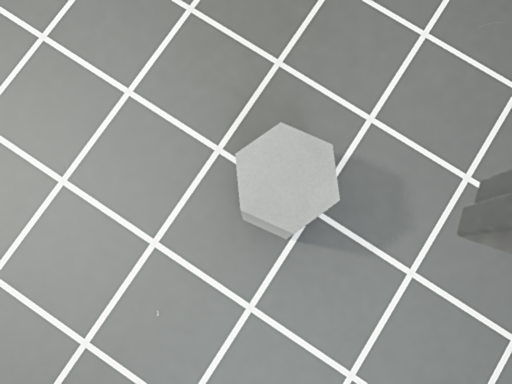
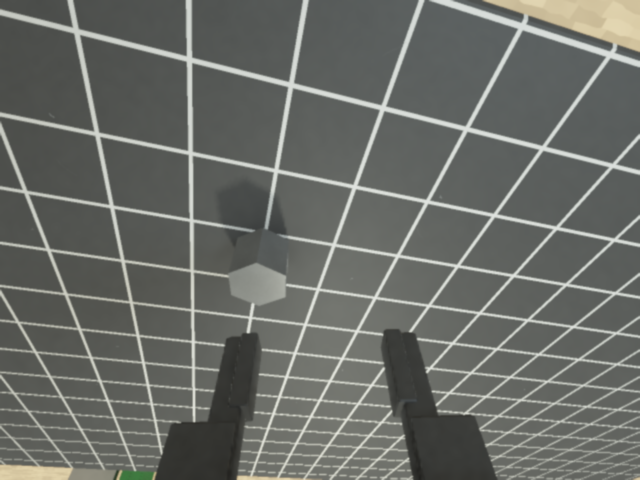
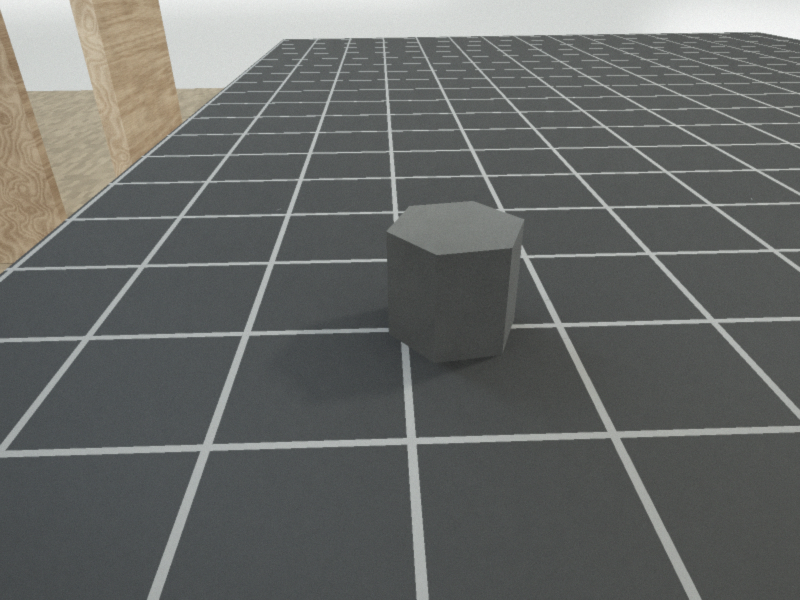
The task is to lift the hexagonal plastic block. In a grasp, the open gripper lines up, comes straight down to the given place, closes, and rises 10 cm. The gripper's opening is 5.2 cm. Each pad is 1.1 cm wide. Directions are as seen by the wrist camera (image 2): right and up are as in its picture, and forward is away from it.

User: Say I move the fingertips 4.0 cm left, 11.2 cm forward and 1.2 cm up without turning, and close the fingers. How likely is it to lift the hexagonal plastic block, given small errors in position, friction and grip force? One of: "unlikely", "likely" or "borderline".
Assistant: borderline

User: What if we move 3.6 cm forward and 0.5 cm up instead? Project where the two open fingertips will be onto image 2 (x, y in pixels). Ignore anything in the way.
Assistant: [272, 311] and [369, 308]

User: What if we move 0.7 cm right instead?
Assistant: [276, 341] and [397, 338]

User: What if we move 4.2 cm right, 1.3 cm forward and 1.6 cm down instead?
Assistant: [355, 367] and [467, 365]

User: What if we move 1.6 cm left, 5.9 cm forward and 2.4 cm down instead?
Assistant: [252, 350] and [337, 348]
